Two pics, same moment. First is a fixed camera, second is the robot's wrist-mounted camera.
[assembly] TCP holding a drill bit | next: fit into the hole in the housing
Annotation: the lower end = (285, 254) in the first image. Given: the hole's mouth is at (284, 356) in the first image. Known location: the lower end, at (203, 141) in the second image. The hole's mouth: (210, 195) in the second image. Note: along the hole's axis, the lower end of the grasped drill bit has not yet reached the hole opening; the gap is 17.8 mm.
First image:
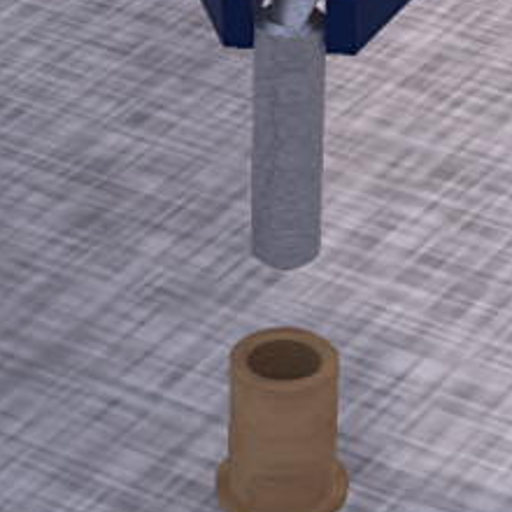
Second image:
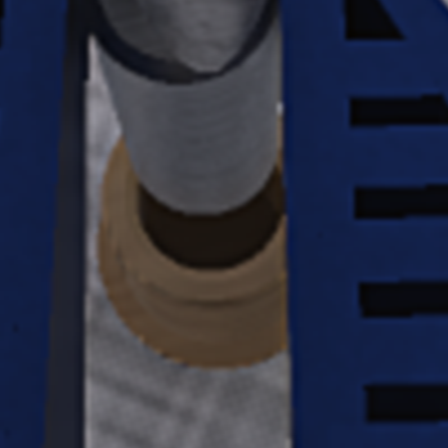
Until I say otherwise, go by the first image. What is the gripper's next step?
It's lined up and straight, so push it straight in.
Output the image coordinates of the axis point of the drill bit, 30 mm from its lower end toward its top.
(289, 69)
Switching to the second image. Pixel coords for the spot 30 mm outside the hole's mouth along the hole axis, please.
(195, 105)
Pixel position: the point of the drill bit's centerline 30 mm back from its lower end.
(186, 26)
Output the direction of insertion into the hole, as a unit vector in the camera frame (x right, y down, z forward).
[0.04, 0.28, 0.96]
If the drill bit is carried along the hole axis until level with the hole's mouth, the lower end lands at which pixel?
(211, 191)
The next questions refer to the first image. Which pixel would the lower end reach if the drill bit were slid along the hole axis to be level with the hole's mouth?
(283, 357)
